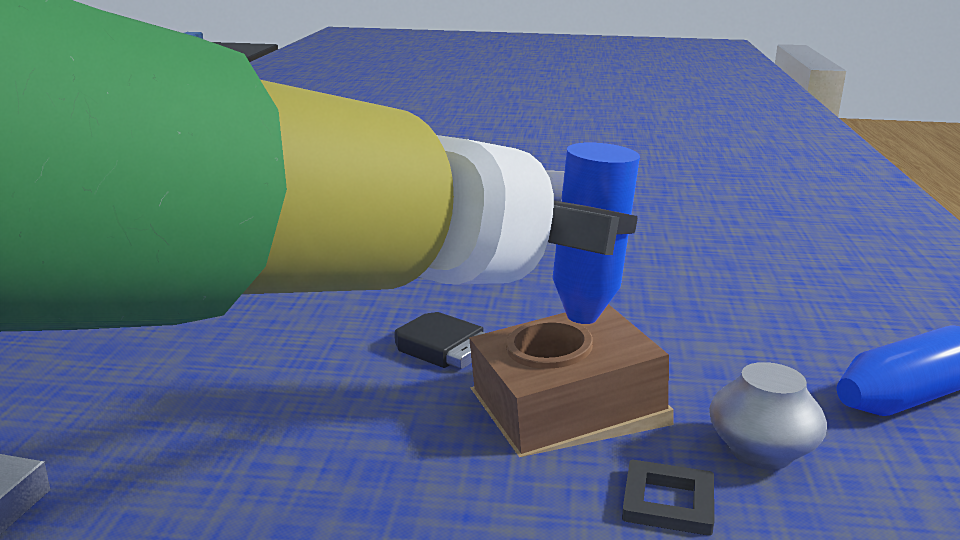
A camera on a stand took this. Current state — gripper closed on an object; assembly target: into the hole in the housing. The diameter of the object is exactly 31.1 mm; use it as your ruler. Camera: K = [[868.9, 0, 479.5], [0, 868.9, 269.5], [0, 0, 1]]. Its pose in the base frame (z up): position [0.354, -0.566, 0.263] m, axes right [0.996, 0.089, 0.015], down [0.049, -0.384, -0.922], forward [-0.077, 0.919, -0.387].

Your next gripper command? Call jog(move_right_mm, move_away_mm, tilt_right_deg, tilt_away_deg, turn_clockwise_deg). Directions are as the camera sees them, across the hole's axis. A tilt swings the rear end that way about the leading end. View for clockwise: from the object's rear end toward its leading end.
jog(-15.5, -6.3, -9, -3, 0)

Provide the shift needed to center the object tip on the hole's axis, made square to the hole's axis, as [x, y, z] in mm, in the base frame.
[-15.3, -6.6, -1.8]

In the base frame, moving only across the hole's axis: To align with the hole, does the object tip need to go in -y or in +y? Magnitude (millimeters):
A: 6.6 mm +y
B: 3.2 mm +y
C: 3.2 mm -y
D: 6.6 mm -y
D

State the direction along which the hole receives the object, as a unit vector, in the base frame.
[0.10, 0.05, -0.99]

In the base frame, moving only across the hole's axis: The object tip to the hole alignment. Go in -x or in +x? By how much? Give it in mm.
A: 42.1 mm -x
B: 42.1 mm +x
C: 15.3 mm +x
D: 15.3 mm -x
D

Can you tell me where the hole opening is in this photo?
(549, 339)

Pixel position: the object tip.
(581, 317)

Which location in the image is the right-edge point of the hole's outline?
(584, 338)

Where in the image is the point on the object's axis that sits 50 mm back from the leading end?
(595, 215)

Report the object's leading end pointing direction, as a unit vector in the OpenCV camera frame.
[-0.07, 0.92, 0.39]

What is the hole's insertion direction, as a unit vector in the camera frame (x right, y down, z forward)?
[0.09, 0.90, 0.42]

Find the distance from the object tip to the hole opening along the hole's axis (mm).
7.4 mm

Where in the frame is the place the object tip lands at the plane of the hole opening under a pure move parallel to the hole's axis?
(582, 331)

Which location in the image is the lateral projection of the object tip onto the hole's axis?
(548, 325)
